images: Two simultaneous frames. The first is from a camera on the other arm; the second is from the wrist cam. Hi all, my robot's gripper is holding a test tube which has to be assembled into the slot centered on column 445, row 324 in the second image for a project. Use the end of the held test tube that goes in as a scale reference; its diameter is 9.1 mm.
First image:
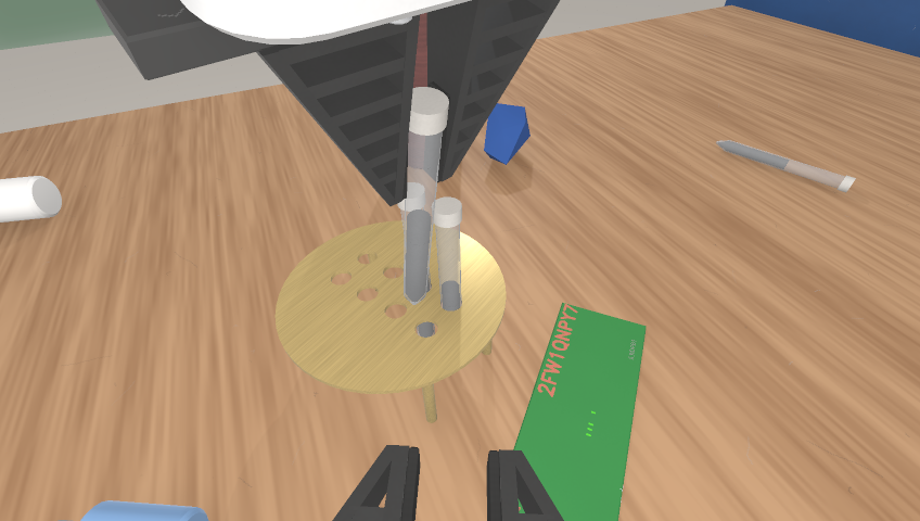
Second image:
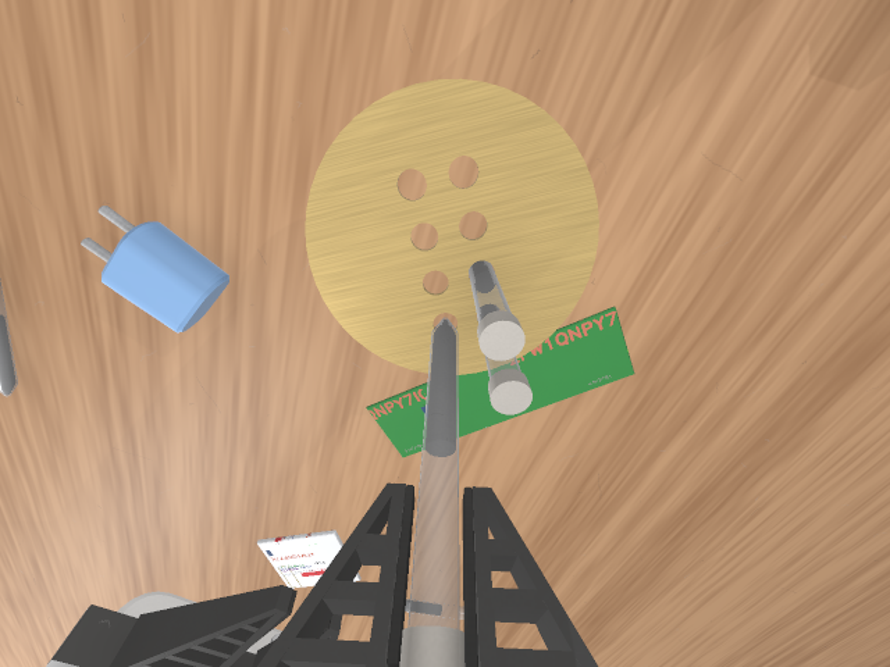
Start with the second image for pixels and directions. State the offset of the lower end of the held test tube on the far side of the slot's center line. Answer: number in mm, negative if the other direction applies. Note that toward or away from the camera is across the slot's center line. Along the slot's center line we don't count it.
-6.7
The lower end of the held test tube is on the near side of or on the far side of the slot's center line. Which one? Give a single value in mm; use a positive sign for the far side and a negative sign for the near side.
-6.7
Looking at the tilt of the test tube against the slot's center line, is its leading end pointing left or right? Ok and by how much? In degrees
2 degrees right
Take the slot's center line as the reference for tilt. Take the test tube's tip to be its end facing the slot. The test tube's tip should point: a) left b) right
a
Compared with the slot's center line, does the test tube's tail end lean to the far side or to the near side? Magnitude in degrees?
13 degrees to the far side
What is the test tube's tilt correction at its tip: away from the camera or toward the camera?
The tip needs 13° away from the camera.
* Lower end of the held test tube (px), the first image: (414, 302)
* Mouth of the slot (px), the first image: (426, 328)
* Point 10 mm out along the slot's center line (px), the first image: (424, 312)
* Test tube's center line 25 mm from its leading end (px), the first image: (416, 267)
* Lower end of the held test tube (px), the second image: (445, 320)
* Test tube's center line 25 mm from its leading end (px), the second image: (443, 370)
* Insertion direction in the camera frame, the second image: [0.01, -0.47, 0.88]
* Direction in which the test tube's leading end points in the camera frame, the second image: [0.03, -0.66, 0.75]
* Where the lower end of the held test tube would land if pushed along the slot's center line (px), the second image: (445, 308)
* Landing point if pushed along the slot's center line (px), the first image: (416, 319)
